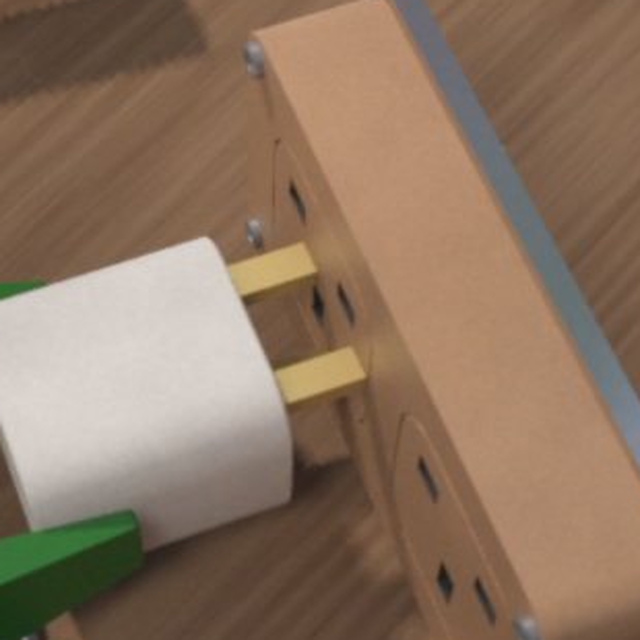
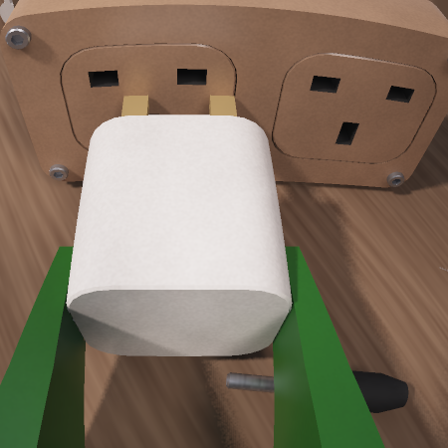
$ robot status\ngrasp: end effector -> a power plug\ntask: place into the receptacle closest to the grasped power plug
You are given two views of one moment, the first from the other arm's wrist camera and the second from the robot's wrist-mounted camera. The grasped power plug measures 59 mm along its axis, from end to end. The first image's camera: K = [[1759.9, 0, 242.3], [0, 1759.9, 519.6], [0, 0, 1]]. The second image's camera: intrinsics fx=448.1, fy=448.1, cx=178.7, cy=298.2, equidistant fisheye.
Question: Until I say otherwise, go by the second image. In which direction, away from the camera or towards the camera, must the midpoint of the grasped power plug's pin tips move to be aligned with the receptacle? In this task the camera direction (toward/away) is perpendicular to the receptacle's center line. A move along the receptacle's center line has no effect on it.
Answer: towards

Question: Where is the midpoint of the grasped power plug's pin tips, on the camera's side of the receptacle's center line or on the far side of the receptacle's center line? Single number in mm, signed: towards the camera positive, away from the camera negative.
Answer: -7

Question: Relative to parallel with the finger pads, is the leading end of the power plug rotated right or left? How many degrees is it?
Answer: 0.0 degrees

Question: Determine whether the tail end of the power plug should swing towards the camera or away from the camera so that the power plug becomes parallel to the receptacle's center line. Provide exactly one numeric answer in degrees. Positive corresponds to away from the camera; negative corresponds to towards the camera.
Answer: 0.0

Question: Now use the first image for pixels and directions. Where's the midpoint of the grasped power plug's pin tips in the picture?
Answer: x=333, y=343

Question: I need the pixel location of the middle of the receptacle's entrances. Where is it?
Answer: x=319, y=283

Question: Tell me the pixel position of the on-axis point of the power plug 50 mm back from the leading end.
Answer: x=59, y=432

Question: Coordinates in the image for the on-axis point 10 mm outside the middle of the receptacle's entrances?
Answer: x=264, y=301

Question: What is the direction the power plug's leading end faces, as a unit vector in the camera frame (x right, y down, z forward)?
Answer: [0.94, -0.32, 0.14]

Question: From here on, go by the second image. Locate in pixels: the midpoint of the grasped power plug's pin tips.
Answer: x=179, y=125

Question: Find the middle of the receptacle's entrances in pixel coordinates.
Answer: x=149, y=105

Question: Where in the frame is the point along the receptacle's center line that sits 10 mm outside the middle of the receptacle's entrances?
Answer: x=147, y=130

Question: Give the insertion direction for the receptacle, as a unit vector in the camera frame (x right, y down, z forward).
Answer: [0.00, -0.90, 0.43]

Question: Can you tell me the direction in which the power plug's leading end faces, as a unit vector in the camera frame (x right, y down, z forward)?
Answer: [0.00, -0.90, 0.43]

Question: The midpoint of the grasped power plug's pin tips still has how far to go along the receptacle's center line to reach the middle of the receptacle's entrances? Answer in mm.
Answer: 0 mm

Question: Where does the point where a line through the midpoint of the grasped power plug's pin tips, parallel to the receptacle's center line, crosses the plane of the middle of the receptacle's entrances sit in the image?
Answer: x=179, y=125

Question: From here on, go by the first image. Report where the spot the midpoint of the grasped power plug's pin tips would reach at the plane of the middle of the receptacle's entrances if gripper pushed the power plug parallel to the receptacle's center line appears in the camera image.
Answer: x=334, y=342

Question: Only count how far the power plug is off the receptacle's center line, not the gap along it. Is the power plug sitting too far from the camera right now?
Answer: Yes

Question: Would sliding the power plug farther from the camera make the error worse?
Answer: Yes
